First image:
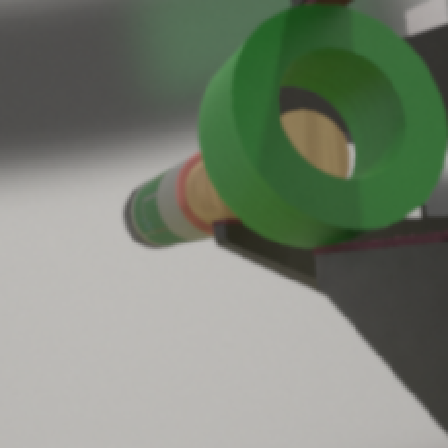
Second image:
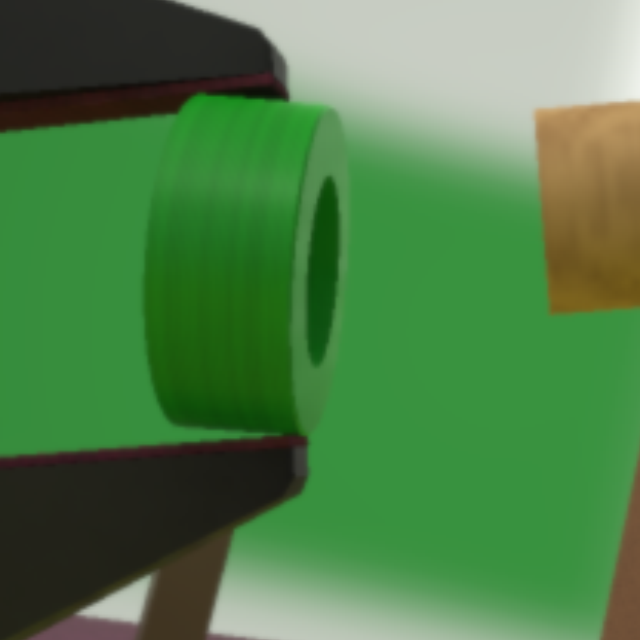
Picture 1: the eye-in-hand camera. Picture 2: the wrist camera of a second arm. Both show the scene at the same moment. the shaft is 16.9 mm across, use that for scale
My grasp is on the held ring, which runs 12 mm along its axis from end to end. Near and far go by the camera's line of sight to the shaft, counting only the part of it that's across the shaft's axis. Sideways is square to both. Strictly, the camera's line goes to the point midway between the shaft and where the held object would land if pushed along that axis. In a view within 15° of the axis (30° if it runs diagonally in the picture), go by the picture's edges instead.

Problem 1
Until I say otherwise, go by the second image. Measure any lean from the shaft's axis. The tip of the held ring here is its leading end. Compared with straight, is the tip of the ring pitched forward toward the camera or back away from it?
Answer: The tip is pitched back away from the camera.
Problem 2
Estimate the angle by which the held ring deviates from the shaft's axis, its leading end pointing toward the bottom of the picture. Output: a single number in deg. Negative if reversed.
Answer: 9
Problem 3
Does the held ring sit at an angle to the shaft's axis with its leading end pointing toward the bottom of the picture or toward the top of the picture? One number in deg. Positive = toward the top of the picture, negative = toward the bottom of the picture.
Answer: -9
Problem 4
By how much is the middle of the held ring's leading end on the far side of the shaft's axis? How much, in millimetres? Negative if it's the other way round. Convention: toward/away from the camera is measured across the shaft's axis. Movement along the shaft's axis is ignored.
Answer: 11
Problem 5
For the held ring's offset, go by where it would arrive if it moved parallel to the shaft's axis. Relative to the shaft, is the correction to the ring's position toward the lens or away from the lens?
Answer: Toward the lens
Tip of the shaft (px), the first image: [306, 157]
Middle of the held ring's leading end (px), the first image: [297, 143]
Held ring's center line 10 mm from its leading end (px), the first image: [335, 117]
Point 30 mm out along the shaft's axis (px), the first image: [408, 117]
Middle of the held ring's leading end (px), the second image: [324, 272]
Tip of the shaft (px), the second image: [542, 213]
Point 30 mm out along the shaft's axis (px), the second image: [185, 242]
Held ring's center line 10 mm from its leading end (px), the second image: [217, 263]
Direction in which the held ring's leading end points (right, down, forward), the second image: [1.00, 0.08, 0.00]
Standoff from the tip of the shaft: 21 mm
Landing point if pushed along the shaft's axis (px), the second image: [545, 254]
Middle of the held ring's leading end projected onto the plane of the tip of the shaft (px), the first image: [243, 167]
